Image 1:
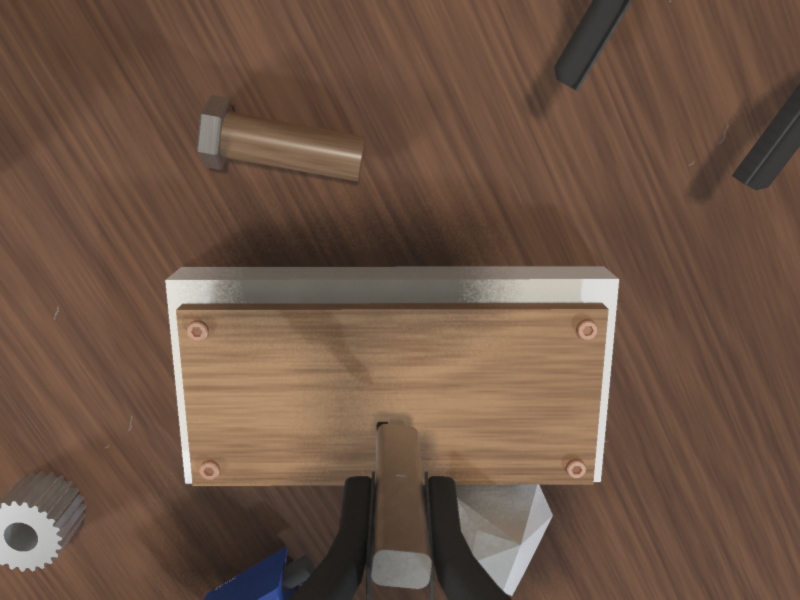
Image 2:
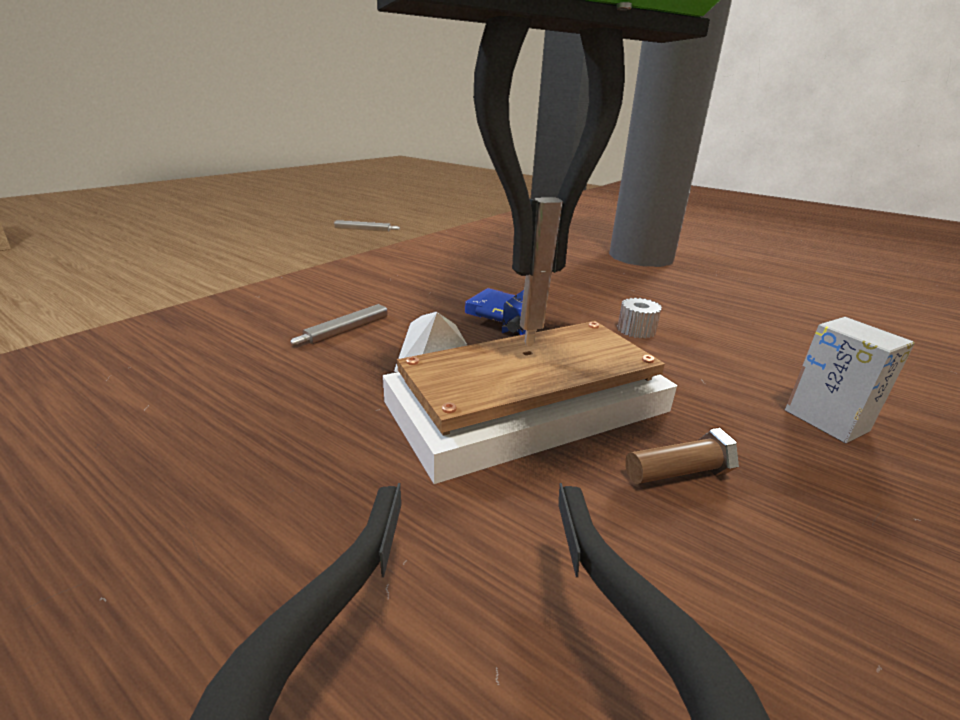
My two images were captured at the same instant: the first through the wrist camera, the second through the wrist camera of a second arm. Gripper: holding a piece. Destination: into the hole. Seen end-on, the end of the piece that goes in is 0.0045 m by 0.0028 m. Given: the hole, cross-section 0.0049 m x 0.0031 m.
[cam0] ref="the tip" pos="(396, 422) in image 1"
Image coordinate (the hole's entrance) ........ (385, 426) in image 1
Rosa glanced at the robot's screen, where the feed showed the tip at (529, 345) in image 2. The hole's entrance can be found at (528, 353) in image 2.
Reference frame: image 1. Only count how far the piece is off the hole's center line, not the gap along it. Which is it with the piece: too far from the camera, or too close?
Too close to the camera, 5.0 mm.
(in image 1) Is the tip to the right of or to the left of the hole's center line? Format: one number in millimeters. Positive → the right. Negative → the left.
3.1
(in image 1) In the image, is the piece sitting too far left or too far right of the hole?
Right
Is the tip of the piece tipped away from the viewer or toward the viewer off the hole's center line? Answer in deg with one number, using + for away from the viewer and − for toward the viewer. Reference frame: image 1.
4
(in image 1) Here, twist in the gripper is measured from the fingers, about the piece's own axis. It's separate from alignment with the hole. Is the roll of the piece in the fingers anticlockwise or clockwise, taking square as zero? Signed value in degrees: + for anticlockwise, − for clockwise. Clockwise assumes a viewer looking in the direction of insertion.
-7
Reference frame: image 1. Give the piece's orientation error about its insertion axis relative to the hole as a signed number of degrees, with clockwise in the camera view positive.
7°
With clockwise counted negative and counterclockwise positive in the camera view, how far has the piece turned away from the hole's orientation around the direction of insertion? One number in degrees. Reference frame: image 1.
-7°
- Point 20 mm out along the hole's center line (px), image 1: (384, 463)
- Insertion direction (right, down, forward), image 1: [-0.01, -0.28, 0.96]
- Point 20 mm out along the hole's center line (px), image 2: (531, 314)
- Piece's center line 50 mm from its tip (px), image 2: (543, 240)
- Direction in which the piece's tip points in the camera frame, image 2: [-0.06, 0.84, 0.54]
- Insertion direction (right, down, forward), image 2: [-0.04, 0.88, 0.48]
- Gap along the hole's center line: 7.0 mm
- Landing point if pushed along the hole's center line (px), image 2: (527, 358)
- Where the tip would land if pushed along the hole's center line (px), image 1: (396, 410)
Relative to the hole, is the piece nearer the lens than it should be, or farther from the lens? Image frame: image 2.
Nearer
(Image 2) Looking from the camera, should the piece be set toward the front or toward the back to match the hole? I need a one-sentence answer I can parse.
It should be set toward the back.
